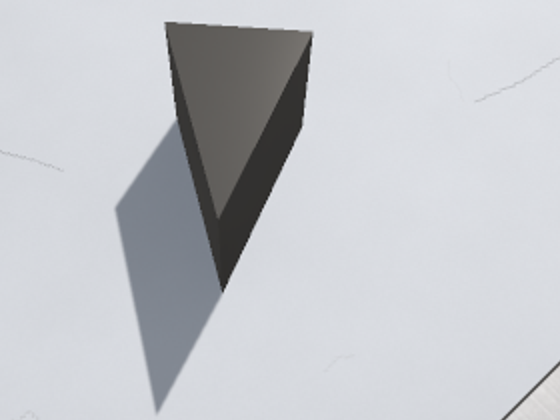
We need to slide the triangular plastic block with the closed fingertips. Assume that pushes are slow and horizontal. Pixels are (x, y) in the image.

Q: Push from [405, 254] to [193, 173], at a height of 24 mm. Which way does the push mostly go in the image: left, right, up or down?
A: left

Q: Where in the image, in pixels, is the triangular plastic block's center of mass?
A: [233, 134]

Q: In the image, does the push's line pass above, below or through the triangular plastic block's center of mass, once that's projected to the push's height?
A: Below it

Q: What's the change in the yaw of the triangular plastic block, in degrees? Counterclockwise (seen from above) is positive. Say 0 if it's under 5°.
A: -56
